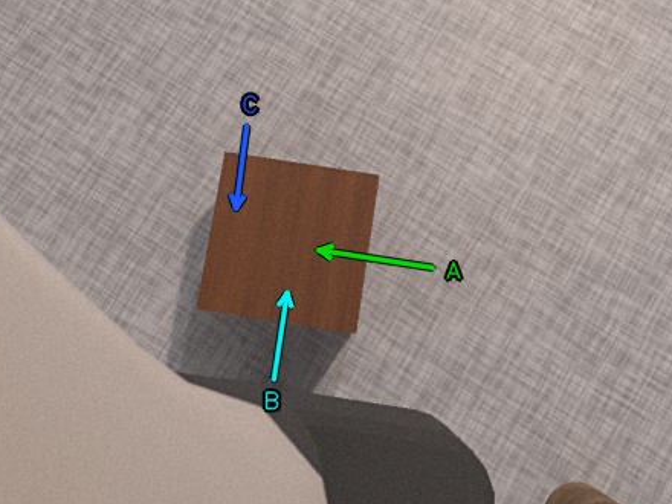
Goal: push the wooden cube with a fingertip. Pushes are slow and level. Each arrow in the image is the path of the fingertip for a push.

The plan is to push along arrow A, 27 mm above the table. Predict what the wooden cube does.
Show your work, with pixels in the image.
The push goes from [432, 267] to [319, 250].
In the image, it goes mostly left.
The center of mass is at [293, 247].
The push's line passes through the center of mass.
Pushing left, through the center of mass, slides it with almost no turn.
Answer: It slides along with almost no turn.
